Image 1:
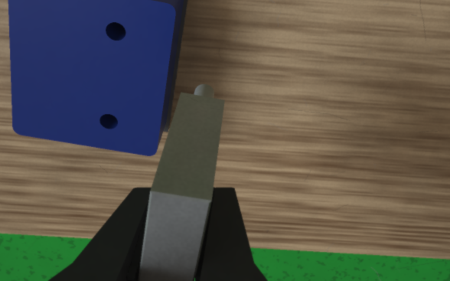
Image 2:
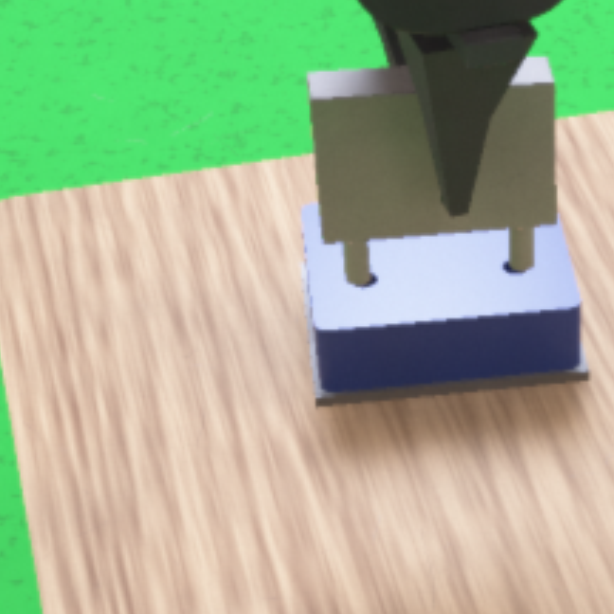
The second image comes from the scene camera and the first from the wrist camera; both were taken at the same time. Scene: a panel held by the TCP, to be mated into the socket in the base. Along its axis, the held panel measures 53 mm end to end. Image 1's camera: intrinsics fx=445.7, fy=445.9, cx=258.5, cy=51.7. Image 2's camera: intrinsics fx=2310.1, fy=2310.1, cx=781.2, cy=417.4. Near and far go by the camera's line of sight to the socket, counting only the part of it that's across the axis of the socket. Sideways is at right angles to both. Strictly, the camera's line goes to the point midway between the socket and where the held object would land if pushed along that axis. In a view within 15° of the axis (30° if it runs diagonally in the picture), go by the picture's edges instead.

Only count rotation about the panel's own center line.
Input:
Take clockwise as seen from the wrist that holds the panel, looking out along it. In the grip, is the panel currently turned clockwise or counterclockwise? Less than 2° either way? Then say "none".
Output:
Clockwise

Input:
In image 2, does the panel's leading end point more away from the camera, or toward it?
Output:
Away

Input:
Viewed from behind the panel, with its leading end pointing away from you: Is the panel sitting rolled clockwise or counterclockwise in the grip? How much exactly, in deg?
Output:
12° clockwise

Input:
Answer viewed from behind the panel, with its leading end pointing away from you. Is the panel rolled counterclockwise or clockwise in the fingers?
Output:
Clockwise
